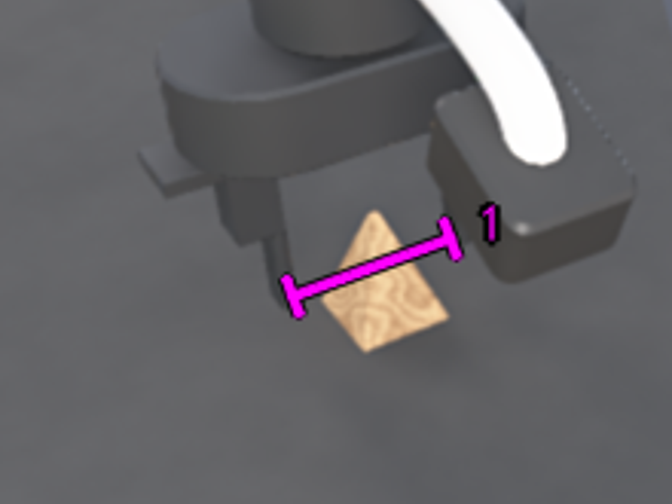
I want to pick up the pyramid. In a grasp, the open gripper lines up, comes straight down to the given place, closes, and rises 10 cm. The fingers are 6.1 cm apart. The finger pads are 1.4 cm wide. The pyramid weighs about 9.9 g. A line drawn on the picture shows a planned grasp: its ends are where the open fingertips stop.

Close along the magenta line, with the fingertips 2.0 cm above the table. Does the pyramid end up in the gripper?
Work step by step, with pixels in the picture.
Open fingertips: [292, 296] and [450, 238]
Way in: clear.
The fingers overlap it by 2.1 cm from their tips.
Width at the pads: 1.7 cm
Once gripped, the pads press on it about 20° from head-on.
Weight: about 9.9 g
Center of mass: [382, 284], 0.0 cm horizontally from the middle of where it's gripped
The pads can hold that.
Answer: Yes
